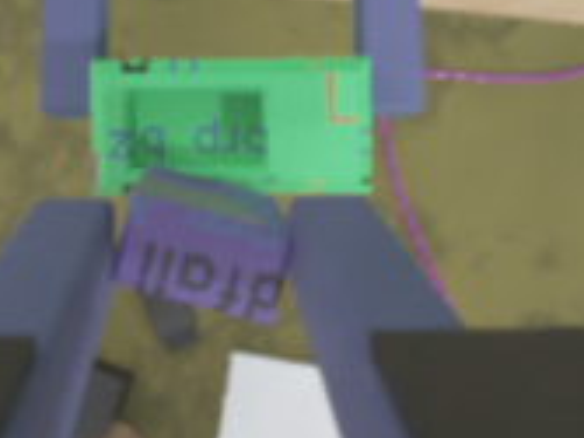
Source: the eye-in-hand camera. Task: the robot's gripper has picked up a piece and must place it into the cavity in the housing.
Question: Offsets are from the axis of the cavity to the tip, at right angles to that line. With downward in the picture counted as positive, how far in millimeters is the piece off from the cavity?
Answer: +14.1 mm
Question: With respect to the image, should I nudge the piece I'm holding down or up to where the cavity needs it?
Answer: up
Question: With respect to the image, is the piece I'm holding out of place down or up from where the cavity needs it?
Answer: down
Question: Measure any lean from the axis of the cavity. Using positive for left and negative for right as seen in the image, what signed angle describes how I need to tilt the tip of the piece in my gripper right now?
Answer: -2.6°
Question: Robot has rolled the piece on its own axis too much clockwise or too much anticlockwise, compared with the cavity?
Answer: clockwise
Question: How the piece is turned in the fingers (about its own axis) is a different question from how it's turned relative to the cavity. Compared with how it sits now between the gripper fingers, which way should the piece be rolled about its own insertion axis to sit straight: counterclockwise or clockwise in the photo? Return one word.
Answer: counterclockwise
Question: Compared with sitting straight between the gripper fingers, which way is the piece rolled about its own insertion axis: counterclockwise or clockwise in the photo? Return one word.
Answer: clockwise
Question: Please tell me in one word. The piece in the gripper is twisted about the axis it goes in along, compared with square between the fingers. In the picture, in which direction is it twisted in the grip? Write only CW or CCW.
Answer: CW
